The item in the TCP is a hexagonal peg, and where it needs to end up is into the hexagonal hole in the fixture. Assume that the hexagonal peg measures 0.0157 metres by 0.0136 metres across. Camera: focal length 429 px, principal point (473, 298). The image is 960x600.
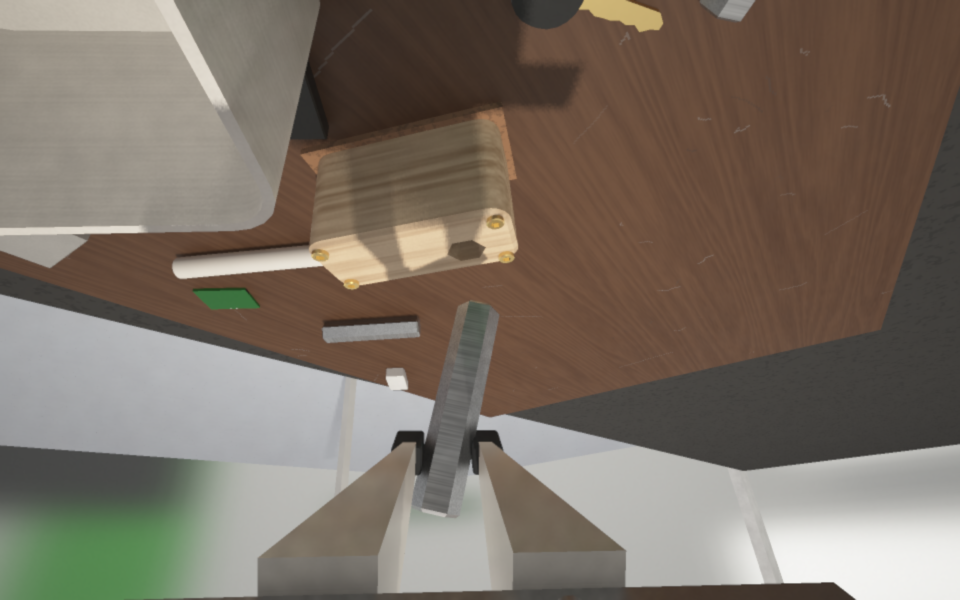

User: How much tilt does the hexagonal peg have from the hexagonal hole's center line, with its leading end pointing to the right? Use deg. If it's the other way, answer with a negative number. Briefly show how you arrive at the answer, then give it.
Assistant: Leading end at (479, 307)
50 mm back along its center line: (448, 446)
If it were straight, that would be at (490, 448)
The difference has a component of 41.6 px to the left
At about 3.08 px/mm, that's 41.6 / 3.08 = 13.5 mm
Its rear end leans asin(13.5 / 50) = 16° that way, so its leading end points to the right
Answer: 16
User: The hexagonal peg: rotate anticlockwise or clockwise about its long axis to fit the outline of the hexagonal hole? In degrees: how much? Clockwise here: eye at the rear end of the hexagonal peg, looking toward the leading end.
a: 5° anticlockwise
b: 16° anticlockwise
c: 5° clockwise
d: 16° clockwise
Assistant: b
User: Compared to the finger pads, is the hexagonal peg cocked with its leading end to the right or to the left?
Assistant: Right
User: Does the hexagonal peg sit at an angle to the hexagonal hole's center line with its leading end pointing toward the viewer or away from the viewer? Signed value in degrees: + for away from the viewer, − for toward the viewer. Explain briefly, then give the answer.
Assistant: If it were straight, the hexagonal peg would be seen about 66° from end-on
It's seen about 67° from end-on
Its rear end leans 67 - 66 = 1° away from the viewer, so its leading end points toward the viewer
Answer: -1
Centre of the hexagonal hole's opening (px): (466, 250)
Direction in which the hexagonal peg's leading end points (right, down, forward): [0.20, -0.89, 0.40]
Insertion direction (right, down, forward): [-0.07, -0.90, 0.43]
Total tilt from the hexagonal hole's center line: 16°
